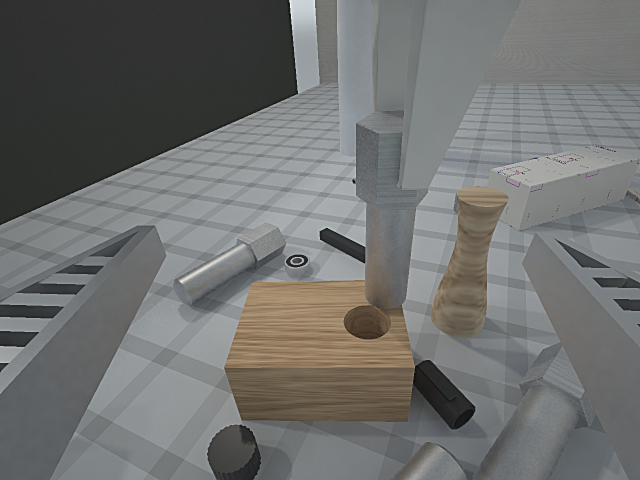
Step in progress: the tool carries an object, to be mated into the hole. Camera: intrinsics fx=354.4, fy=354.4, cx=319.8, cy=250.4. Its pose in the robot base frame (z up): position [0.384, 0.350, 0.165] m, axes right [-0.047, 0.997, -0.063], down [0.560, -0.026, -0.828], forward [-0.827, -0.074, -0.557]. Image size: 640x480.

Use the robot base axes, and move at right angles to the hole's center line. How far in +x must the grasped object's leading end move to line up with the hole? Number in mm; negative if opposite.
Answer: +14.5

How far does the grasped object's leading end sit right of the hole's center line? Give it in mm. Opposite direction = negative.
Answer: +8.4

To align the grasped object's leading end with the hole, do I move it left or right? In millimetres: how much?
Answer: Left, 8.4 mm

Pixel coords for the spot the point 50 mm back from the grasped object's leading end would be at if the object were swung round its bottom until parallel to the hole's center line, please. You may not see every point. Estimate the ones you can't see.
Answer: (389, 208)

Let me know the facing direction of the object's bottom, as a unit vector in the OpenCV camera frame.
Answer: [0.06, 0.81, 0.59]

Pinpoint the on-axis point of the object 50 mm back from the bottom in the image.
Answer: (390, 210)

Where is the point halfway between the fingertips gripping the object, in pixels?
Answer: (397, 173)

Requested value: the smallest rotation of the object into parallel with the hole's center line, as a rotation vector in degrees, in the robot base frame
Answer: [0, -2, 0]

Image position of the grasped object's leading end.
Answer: (385, 296)

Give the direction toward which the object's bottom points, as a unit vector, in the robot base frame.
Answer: [-0.04, 0.00, -1.00]

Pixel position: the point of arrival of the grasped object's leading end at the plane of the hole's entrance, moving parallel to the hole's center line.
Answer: (384, 300)

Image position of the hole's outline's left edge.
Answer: (343, 320)

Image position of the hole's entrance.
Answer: (367, 321)

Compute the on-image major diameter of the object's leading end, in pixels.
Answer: 33 px

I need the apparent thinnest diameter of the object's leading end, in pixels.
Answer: 23 px

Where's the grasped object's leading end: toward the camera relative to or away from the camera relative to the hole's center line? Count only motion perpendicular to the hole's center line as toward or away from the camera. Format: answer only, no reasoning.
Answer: Away

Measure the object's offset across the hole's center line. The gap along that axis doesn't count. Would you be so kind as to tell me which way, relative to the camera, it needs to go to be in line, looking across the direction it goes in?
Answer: Toward the camera

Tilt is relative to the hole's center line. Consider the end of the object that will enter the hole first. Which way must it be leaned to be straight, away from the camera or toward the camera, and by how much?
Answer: Toward the camera, 2.2°

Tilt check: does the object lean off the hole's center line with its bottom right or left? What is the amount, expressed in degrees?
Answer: Left, 0.5 deg

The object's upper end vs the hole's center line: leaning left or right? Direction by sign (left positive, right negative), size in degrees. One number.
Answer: -0.5
